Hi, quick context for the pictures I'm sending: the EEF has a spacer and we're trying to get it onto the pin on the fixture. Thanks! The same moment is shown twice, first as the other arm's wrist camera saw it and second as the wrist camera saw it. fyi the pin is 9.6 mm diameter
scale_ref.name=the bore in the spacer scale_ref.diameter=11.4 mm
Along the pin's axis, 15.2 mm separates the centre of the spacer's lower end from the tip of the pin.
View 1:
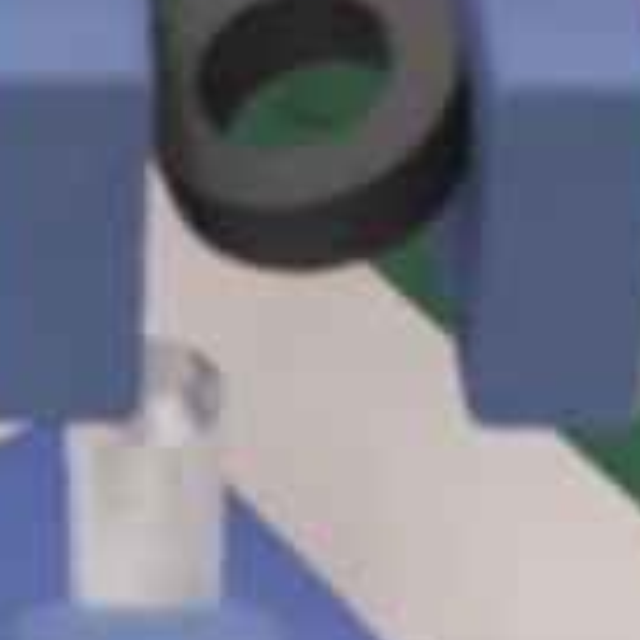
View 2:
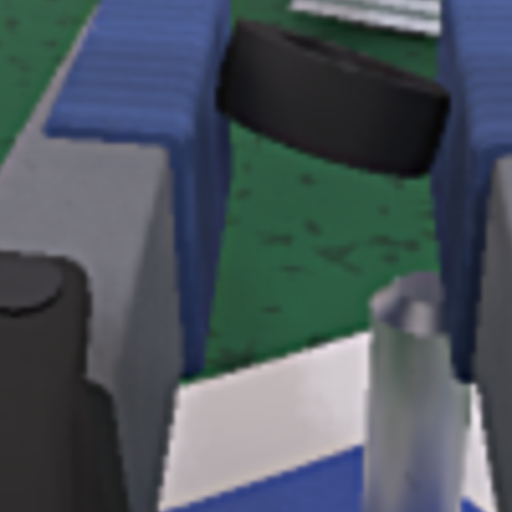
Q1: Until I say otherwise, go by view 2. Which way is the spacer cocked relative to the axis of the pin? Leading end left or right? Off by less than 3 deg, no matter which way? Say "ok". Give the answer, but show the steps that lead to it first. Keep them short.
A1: Leading end at (319, 138)
10 mm back along its center line: (358, 21)
If it were straight, that would be at (324, 20)
The difference has a component of 33.0 px right
At about 12.73 px/mm, that's 33.0 / 12.73 = 2.6 mm
Its back end leans asin(2.6 / 10) = 15° that way, so its leading end points left
=> left
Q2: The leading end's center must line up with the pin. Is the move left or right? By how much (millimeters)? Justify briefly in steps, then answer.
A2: Leading end at (319, 138), pin at (428, 287)
Gap along the axis ≈ 15.2 mm
Pushed straight on, it lands at (313, 298)
Its miss has a component of 113.9 px left
Scale that way ≈ 11.72 px/mm
Offset = 113.9 / 11.72 = 9.7 mm
=> right, 9.7 mm
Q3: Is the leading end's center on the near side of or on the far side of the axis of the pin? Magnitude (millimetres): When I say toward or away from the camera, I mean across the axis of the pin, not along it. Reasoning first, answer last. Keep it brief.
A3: View 2: leading end at (319, 138), pin at (428, 287)
View 1: leading end at (320, 141), pin at (147, 368)
Let g be the gap along the axis, d the offset away from view 2's camera, and s the offset to the right in view 2
s ≈ -9.7 mm
In view 2 it looks 11.2 mm out along the axis: 0.86 g + 0.51 d + 0.03 s = 11.2
In view 1 it looks 13.0 mm out along the axis: 0.73 g - 0.68 d + 0.02 s = 13.0
Solving: g = 15.2 mm, d = -3.1 mm
=> near side, 3.1 mm
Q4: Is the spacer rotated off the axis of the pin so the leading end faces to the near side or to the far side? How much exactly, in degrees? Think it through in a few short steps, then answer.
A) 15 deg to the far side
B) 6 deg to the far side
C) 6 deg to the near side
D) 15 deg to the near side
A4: If it were straight, the spacer would be seen about 66° from end-on
It's seen about 81° from end-on
Its back end leans 81 - 66 = 15° to the far side, so its leading end points to the near side
=> D
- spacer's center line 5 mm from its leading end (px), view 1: (301, 89)
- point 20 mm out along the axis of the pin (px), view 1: (150, 103)
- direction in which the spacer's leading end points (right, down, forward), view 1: [0.25, 0.59, 0.77]
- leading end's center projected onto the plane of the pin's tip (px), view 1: (308, 338)
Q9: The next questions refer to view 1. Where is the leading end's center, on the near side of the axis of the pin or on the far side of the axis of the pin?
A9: far side
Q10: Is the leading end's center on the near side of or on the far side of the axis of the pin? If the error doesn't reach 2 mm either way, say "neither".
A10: far side
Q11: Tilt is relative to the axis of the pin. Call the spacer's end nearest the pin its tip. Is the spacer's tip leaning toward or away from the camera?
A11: It's leaning away from the camera.
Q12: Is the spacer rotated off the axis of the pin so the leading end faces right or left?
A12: right
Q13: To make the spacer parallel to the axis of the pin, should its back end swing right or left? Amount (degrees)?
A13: right, 15 deg
